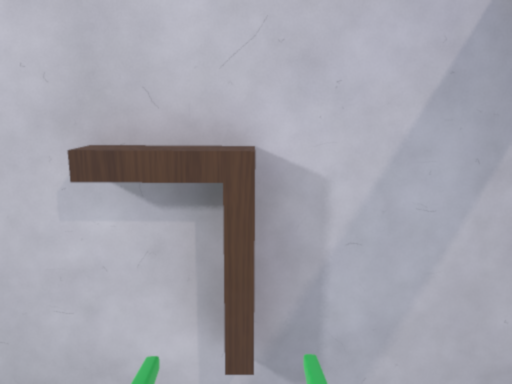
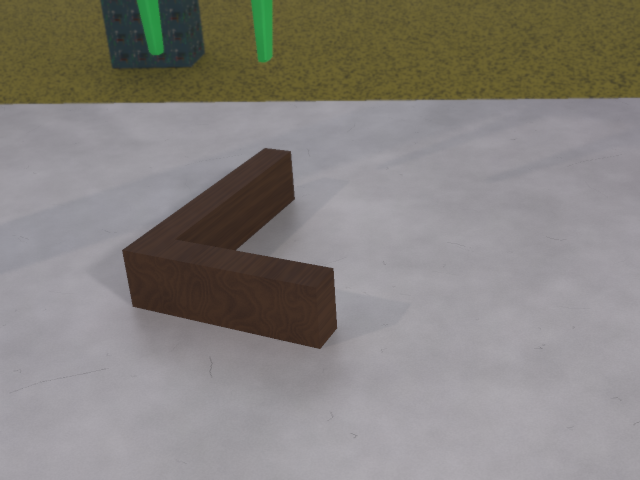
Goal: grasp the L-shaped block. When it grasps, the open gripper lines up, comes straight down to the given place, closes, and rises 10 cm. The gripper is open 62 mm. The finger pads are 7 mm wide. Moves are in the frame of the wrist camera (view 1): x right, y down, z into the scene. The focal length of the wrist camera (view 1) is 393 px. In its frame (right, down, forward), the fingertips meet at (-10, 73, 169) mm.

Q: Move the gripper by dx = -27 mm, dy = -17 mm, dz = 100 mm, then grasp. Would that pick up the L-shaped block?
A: No
